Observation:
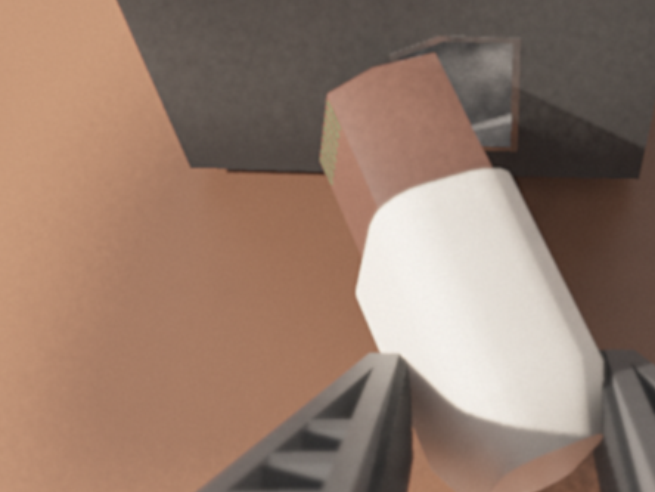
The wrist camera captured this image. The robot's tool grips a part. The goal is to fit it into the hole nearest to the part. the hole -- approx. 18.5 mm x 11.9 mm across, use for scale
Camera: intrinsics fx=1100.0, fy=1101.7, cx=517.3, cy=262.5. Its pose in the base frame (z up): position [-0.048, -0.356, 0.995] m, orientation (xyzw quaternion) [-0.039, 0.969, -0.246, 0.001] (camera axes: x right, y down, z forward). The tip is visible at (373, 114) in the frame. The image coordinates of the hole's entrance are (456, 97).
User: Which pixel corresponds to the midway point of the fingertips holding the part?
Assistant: (502, 405)
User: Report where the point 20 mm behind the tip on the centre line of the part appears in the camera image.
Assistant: (446, 273)
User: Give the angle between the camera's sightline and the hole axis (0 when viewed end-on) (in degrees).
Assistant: 53
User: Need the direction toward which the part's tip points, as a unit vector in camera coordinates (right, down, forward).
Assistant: [-0.41, -0.85, 0.33]
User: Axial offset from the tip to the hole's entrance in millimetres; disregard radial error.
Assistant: 2.8 mm
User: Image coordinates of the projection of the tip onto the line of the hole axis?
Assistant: (455, 118)
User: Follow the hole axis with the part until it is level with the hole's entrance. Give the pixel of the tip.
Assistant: (375, 93)
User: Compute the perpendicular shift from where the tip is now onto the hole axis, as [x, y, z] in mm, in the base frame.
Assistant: [-8.8, -0.5, -0.3]
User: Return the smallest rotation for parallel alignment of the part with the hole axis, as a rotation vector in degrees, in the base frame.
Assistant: [6, 0, -26]
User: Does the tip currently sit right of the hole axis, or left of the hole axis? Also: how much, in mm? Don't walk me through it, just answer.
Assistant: 8.8 mm left
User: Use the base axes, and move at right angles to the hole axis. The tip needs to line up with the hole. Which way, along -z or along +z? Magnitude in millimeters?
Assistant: 0.3 mm -z
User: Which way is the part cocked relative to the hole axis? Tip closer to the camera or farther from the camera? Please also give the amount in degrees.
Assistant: 4° closer
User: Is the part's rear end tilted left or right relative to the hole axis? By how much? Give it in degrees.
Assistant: 26° right
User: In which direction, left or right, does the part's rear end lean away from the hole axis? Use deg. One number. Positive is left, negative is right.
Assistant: -26
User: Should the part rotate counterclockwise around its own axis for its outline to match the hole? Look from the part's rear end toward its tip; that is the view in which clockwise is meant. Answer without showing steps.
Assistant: yes
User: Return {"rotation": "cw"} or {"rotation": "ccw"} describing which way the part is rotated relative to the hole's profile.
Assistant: {"rotation": "cw"}
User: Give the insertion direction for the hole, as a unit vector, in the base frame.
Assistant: [0.06, -1.00, 0.00]
